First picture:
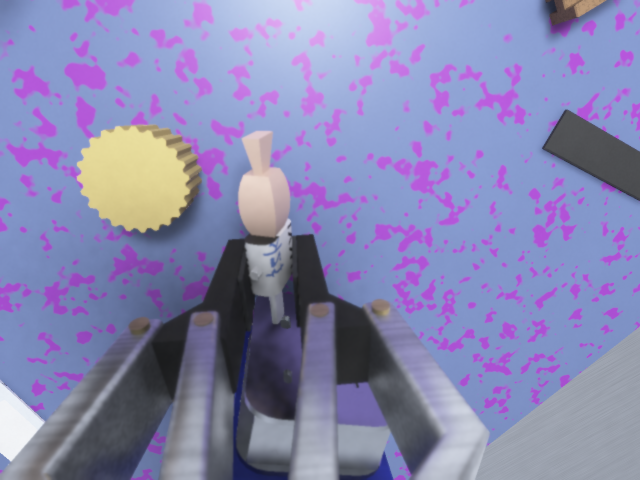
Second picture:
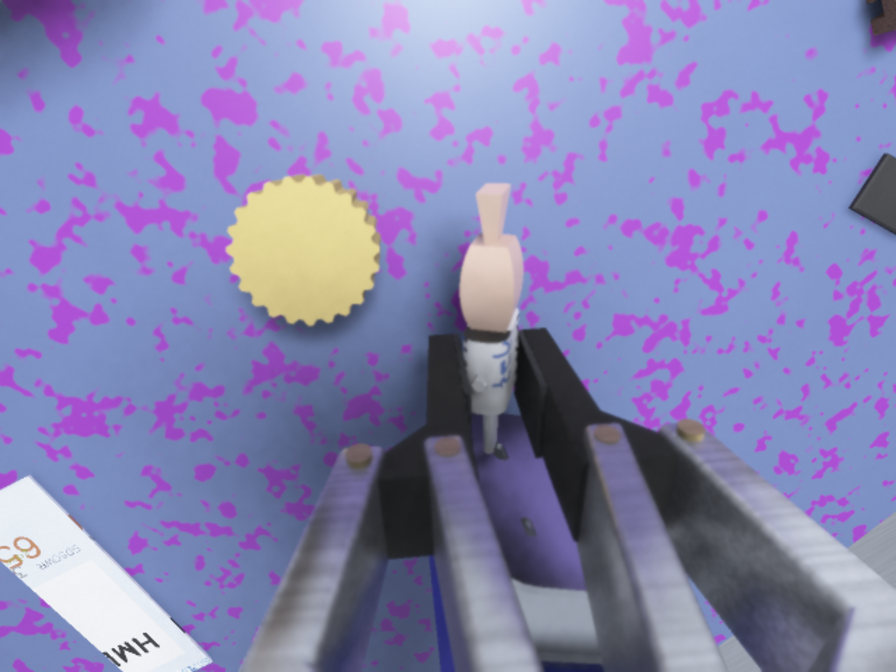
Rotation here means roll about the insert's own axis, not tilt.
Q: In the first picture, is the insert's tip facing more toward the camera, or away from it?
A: Away
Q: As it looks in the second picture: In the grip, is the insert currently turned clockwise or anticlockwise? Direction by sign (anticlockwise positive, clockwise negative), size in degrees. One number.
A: -21.0
